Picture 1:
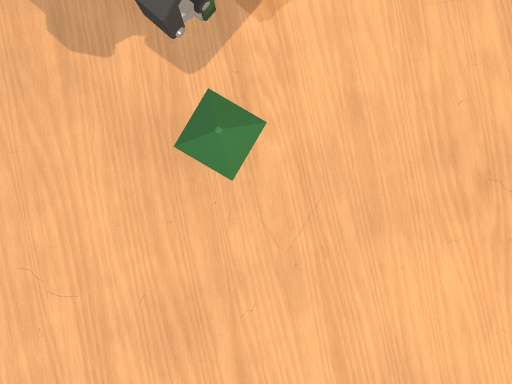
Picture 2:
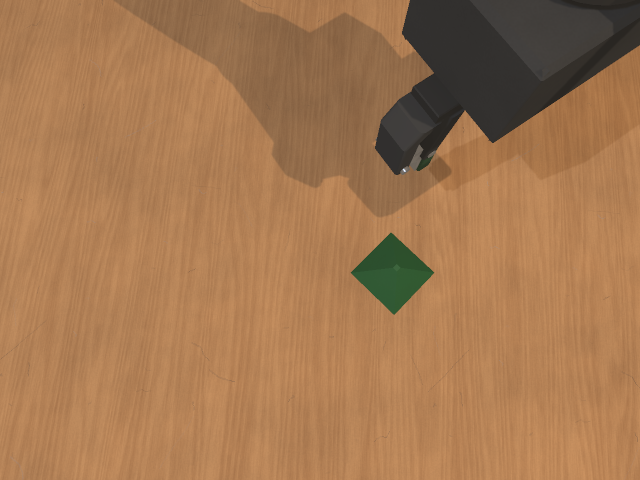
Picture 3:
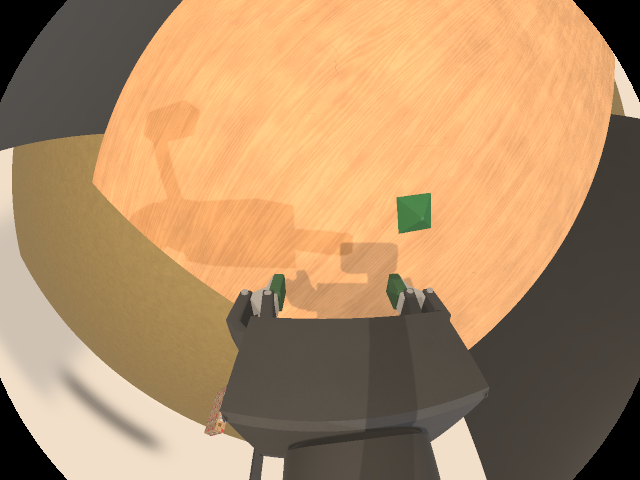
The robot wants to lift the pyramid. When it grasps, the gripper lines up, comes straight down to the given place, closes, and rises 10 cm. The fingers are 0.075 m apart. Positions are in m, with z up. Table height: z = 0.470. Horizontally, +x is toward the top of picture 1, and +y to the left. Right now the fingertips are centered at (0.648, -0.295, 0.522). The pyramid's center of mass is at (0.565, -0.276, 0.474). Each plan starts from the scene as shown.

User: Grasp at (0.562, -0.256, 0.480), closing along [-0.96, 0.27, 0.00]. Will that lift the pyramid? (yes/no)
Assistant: no

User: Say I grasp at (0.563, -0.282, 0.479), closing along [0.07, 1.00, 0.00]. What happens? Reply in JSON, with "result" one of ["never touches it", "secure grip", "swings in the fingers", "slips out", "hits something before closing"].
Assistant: {"result": "slips out"}

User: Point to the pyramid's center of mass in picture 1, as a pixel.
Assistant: (219, 133)

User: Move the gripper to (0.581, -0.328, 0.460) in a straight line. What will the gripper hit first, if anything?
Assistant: The pyramid
